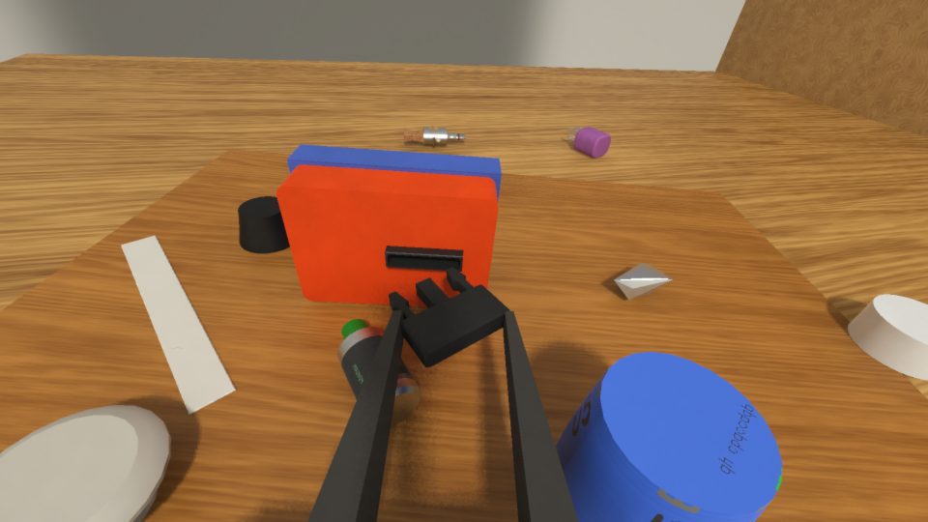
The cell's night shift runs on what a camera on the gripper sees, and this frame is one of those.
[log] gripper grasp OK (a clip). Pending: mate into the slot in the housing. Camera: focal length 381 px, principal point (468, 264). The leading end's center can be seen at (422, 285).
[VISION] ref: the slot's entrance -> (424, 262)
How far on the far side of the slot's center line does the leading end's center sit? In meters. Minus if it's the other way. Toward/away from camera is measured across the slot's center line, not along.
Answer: -0.008
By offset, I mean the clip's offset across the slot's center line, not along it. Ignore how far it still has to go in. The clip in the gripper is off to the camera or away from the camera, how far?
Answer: To the camera, 8 mm.
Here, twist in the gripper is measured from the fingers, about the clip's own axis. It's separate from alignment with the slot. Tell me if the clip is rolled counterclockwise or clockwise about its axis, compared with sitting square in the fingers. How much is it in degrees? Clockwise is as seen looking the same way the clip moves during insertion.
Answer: 0°
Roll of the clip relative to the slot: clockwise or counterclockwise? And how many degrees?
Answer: counterclockwise, 4°
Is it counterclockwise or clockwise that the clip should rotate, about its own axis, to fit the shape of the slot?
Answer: clockwise
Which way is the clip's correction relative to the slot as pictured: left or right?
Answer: Left
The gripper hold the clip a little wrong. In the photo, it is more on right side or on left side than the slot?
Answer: Right side
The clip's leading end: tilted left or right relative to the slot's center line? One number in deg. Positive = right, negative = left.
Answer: -34
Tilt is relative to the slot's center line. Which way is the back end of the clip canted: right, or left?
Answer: It's canted right.
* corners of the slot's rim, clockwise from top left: (387, 254), (460, 258), (459, 270), (388, 265)
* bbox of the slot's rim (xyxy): [387, 254, 460, 270]
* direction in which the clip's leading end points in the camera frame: [-0.57, -0.51, 0.64]
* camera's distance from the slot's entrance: 20.4 cm
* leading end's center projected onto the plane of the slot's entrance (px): (427, 250)
